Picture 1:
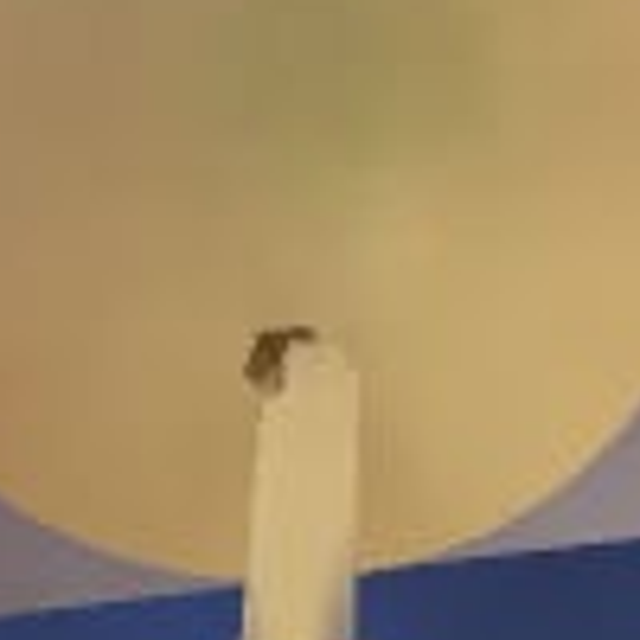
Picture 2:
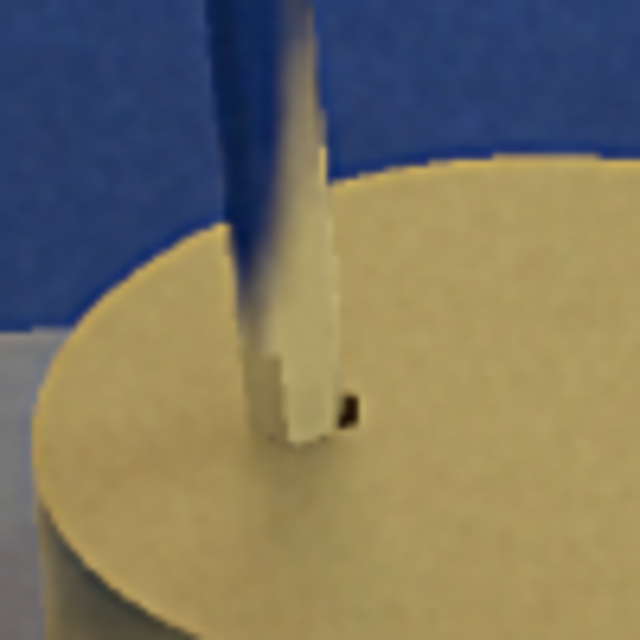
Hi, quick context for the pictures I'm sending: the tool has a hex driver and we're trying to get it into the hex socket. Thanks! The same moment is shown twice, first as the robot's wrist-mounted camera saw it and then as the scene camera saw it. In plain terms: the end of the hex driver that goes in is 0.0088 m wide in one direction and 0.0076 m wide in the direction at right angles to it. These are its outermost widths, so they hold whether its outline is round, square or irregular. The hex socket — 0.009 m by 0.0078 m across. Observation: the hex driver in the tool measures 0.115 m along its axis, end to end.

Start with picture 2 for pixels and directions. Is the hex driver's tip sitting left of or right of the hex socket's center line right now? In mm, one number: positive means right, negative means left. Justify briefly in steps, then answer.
Leading end at [297, 421], hex socket at [311, 412]
Gap along the axis ≈ 0.3 mm
Pushed straight in, it lands at [297, 424]
Its miss has a component of 14.7 px left
Scale that way ≈ 11.73 px/mm
Offset = 14.7 / 11.73 = 1.3 mm
=> -1.3

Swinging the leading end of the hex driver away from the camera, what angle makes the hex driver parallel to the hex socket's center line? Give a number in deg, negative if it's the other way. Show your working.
If it were straight, the hex driver would be seen about 56° from end-on
It's seen about 55° from end-on
Its back end leans 56 - 55 = 1° toward the camera, so its leading end points away from the camera
=> -1

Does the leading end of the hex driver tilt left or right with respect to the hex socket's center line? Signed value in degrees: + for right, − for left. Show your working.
Leading end at [297, 421]
30 mm back along its center line: [269, 128]
If it were straight, that would be at [282, 124]
The difference has a component of 12.2 px left
At about 12.11 px/mm, that's 12.2 / 12.11 = 1.0 mm
Its back end leans asin(1.0 / 30) = 2° that way, so its leading end points right
=> 2

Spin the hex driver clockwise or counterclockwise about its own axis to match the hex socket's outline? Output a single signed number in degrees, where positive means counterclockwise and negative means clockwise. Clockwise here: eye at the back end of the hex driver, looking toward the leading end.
8

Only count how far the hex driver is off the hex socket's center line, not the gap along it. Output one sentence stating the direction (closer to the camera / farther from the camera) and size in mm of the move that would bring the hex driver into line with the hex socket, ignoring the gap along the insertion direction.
Move it 1.8 mm farther from the camera.

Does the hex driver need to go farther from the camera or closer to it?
Farther from the camera, by 1.8 mm.
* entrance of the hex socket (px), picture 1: [290, 366]
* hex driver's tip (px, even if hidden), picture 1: [311, 375]
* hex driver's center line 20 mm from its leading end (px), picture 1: [305, 484]
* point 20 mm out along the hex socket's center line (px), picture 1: [276, 467]
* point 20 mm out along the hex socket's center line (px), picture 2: [301, 216]
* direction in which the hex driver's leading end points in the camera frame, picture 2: [-0.02, 0.88, 0.47]
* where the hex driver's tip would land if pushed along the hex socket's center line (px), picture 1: [312, 374]
